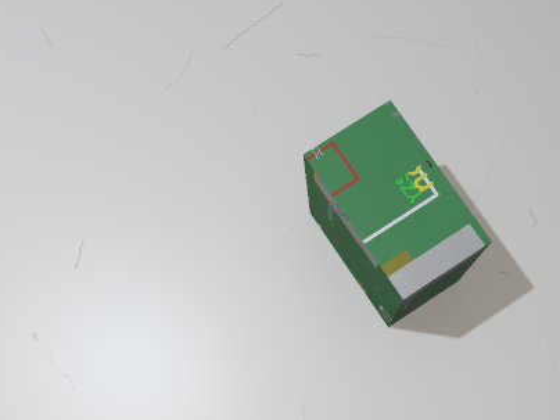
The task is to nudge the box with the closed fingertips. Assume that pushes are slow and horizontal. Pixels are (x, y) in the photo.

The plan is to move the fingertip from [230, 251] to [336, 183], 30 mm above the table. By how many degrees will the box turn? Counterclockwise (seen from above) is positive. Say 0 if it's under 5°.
-29
